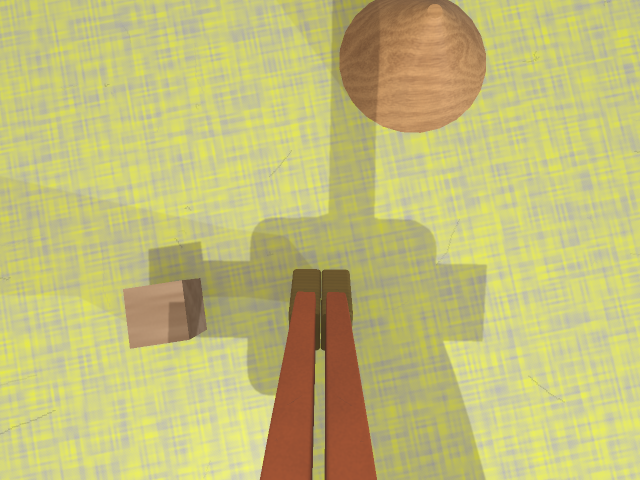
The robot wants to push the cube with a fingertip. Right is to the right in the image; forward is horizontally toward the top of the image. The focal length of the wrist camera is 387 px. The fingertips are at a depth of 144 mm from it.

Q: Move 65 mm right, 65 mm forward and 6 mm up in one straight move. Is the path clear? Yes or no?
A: Yes

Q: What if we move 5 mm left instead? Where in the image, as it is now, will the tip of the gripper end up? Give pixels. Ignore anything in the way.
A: (307, 287)

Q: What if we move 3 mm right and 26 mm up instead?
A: (329, 293)
